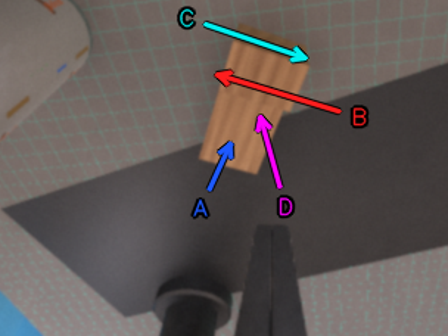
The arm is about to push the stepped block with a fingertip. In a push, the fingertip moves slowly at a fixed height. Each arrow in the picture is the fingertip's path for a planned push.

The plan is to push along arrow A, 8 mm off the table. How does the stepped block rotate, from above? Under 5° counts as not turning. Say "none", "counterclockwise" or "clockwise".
none
